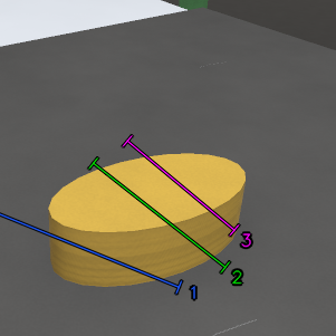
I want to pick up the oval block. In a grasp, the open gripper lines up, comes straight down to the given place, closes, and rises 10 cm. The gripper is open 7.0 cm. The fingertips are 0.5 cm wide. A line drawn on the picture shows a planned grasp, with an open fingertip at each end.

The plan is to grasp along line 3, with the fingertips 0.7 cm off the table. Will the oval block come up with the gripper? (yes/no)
no
